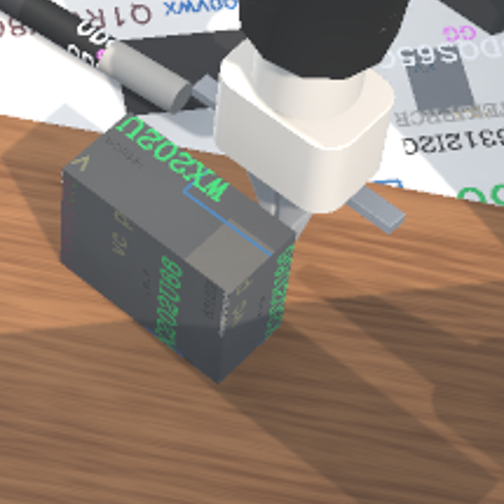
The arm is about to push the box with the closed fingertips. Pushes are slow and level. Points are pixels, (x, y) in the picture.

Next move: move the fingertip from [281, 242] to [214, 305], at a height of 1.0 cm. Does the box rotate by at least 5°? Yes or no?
Yes
